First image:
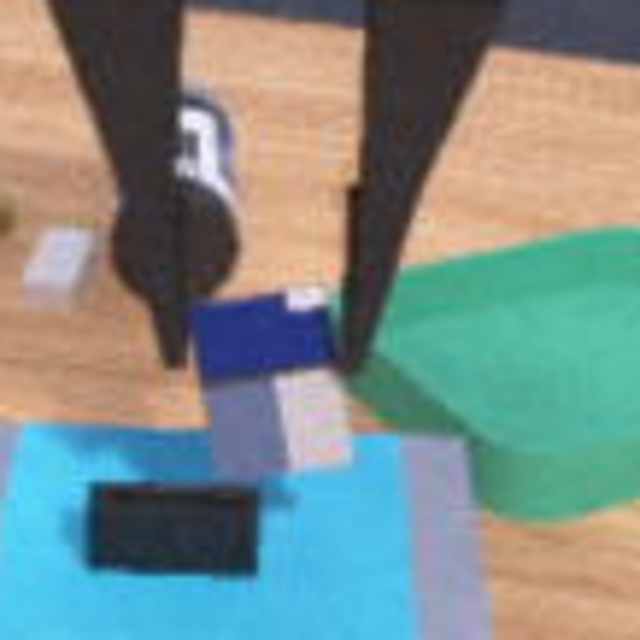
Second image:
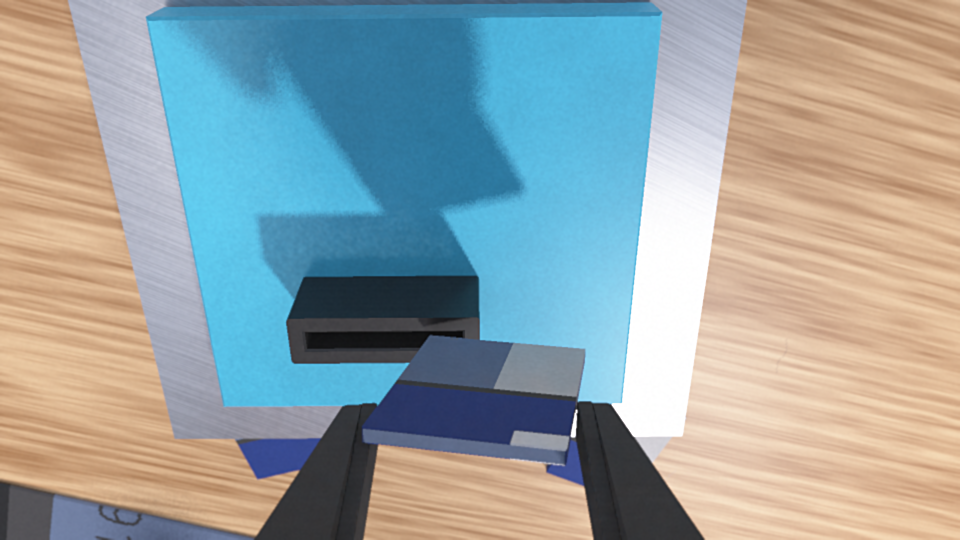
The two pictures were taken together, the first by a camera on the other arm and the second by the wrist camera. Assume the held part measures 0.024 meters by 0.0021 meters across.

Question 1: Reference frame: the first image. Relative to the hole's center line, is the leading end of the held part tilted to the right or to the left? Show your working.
Leading end at (285,472)
30 mm back along its center line: (256,307)
If it were straight, that would be at (291,319)
The difference has a component of 35.0 px to the left
At about 5.94 px/mm, that's 35.0 / 5.94 = 5.9 mm
Its tail end leans asin(5.9 / 30) = 11° that way, so its leading end points to the right
So: Right
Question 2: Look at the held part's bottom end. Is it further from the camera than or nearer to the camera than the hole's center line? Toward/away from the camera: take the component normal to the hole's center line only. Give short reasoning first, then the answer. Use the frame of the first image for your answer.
The first image: leading end at (285,472), hole at (174,496)
The second image: leading end at (506,348), hole at (384,341)
Let g be the gap along the axis, d the offset away from the first image's camera, and s the offset to the right in the first image
s ≈ 19.3 mm
In the first image it looks 4.4 mm out along the axis: 0.84 g + 0.54 d - 0.02 s = 4.4
In the second image it looks -2.1 mm out along the axis: 0.56 g - 0.81 d - 0.18 s = -2.1
Solving: g = 4.7 mm, d = 1.6 mm
So: Further
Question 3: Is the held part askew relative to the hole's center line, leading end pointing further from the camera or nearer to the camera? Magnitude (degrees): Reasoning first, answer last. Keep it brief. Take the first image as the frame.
If it were straight, the held part would be seen about 58° from end-on
It's seen about 72° from end-on
Its tail end leans 72 - 58 = 14° further from the camera, so its leading end points nearer to the camera
So: Nearer, 14°
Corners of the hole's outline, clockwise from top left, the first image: (103,489), (246,494), (245,504), (101,498)
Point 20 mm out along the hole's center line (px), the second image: (369,421)
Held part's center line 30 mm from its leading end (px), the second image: (465,438)
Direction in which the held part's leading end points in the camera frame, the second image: [0.20, -0.26, 0.94]
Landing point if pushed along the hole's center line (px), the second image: (505,331)
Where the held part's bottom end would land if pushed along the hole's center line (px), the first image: (284,495)
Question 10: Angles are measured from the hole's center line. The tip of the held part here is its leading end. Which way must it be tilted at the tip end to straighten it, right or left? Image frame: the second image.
left
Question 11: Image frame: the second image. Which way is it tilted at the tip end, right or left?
right
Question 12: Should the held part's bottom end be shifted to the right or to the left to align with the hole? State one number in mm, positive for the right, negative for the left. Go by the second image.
-19.1
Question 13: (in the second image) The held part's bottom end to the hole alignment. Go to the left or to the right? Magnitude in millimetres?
Left, 19.1 mm
